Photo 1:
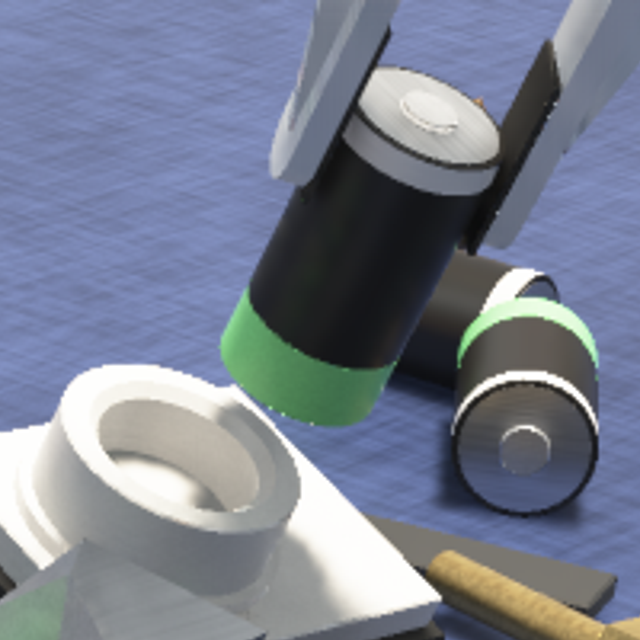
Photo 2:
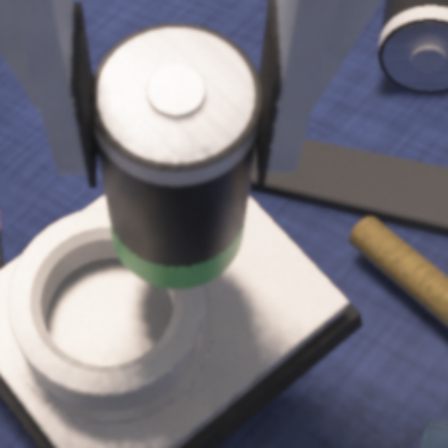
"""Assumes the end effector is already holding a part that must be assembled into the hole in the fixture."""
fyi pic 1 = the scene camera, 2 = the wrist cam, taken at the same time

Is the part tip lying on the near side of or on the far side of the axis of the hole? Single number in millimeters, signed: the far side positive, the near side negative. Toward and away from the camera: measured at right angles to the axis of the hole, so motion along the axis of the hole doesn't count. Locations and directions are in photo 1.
+13.8
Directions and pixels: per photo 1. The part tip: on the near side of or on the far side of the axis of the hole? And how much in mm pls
far side, 13.8 mm
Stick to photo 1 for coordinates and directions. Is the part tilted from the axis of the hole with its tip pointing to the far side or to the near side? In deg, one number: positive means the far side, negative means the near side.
0
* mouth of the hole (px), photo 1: [183, 445]
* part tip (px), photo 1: [296, 374]
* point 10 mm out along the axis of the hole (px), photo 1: [207, 396]
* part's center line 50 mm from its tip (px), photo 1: [427, 115]
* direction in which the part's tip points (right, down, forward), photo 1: [-0.34, 0.72, 0.61]
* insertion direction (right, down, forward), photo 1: [-0.34, 0.72, 0.61]
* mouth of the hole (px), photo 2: [106, 297]
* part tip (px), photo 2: [177, 227]
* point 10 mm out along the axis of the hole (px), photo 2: [103, 279]
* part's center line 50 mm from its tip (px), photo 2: [175, 93]
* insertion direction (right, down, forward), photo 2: [0.02, 0.42, 0.91]
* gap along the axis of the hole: 12.1 mm
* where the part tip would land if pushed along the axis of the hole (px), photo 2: [177, 251]
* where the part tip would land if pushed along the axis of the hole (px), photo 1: [266, 434]
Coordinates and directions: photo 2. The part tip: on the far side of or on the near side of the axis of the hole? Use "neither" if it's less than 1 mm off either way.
far side
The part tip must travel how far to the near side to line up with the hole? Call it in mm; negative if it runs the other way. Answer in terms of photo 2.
+8.4
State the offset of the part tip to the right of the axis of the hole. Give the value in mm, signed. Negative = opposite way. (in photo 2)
+15.3
